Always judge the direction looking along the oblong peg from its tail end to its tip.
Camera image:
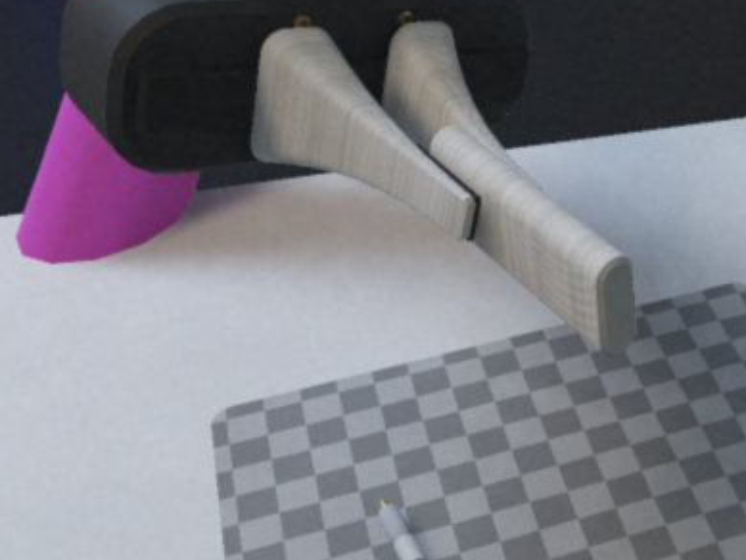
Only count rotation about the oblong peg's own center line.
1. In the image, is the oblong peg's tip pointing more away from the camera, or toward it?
toward
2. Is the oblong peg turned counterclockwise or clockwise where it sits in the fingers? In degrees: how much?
17° clockwise
